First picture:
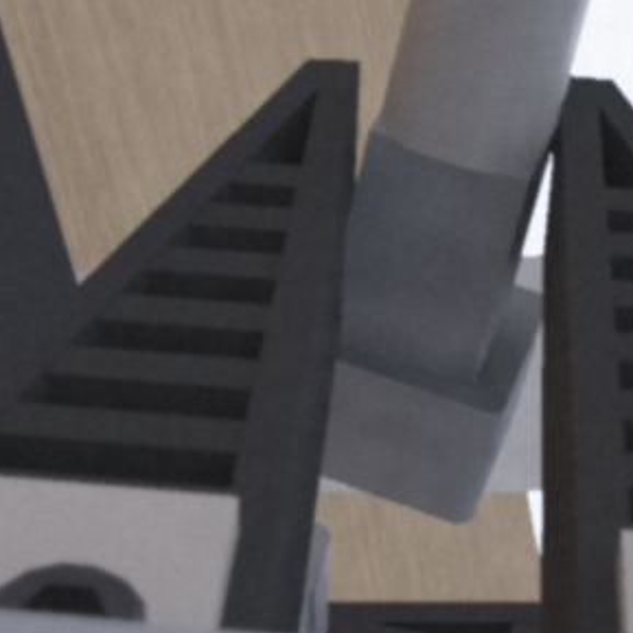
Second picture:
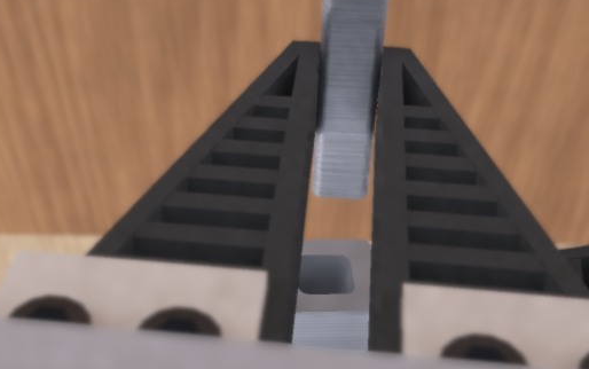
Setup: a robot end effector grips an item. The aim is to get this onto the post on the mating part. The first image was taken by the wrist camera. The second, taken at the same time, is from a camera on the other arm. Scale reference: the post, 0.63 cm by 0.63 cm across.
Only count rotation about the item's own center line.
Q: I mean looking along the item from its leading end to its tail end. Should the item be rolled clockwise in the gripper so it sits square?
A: yes
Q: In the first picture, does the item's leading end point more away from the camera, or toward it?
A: away
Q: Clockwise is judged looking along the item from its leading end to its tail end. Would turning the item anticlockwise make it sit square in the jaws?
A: no
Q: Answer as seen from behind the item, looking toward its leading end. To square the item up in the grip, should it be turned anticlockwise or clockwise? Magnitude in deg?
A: 12 deg anticlockwise
